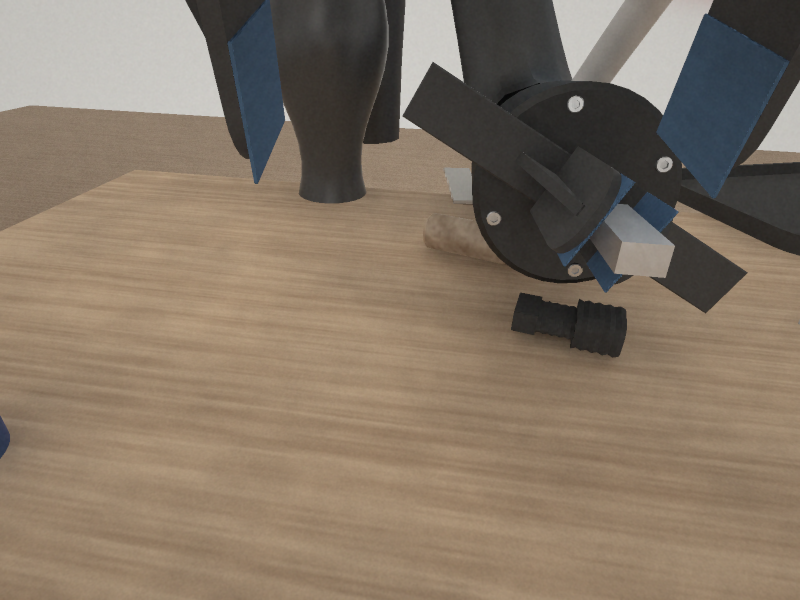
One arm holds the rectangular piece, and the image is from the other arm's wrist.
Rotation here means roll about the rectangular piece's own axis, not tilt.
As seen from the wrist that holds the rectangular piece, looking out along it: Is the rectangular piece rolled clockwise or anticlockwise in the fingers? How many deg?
clockwise, 28 deg
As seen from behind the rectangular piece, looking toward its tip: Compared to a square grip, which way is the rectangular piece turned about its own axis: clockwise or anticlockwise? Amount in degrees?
clockwise, 28 deg
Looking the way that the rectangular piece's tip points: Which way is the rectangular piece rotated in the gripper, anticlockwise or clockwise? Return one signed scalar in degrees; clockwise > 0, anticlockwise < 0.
28
